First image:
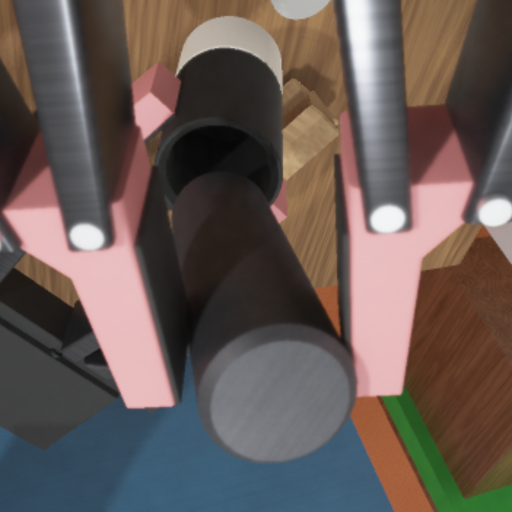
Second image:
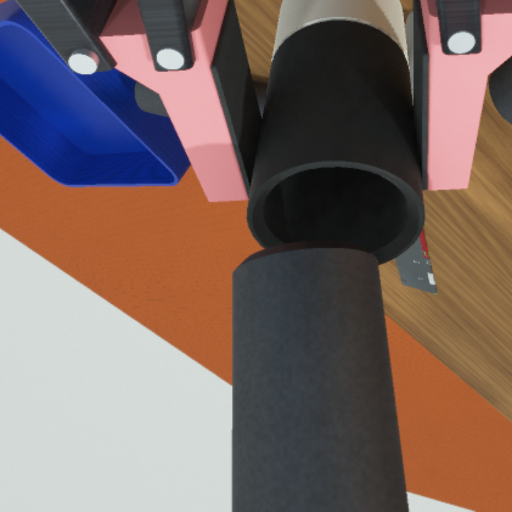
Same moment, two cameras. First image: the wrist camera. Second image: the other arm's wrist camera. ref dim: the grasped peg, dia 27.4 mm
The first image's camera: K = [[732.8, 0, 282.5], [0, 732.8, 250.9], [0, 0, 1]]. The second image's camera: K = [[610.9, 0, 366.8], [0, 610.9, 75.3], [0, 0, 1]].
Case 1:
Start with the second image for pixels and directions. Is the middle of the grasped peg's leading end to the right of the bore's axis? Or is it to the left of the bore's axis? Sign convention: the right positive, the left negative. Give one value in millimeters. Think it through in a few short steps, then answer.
Tip at (305, 259), bore at (336, 222)
Gap along the axis ≈ 11.0 mm
Pushed straight in, it lands at (308, 213)
Its miss has a component of 27.9 px to the left
Scale that way ≈ 4.85 px/mm
Offset = 27.9 / 4.85 = 5.8 mm
Answer: -5.8

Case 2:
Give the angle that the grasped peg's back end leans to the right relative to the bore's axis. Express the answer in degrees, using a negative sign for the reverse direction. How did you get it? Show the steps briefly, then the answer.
Tip at (305, 259)
30 mm back along its center line: (316, 442)
If it were straight, that would be at (293, 430)
The difference has a component of 23.4 px to the right
At about 6.31 px/mm, that's 23.4 / 6.31 = 3.7 mm
Its back end leans asin(3.7 / 30) = 7° that way, so its tip points to the left
Answer: +7

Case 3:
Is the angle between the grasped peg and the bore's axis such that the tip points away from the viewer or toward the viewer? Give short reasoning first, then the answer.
If it were straight, the grasped peg would be seen about 57° from end-on
It's seen about 74° from end-on
Its back end leans 74 - 57 = 17° away from the viewer, so its tip points toward the viewer
Answer: Toward

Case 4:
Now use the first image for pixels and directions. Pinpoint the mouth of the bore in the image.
(218, 175)

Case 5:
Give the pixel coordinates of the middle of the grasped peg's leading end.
(220, 216)

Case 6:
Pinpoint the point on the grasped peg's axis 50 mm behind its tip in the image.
(244, 291)

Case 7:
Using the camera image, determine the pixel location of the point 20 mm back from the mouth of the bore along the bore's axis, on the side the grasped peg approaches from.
(213, 216)

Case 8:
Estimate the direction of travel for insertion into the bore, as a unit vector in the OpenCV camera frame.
[-0.01, -0.62, 0.78]

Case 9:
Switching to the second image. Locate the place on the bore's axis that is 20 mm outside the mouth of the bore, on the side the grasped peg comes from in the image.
(333, 313)

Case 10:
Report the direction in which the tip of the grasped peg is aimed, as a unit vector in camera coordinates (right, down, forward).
[-0.12, -0.84, 0.53]

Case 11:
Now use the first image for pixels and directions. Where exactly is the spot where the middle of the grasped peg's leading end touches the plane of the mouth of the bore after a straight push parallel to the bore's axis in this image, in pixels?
(222, 194)
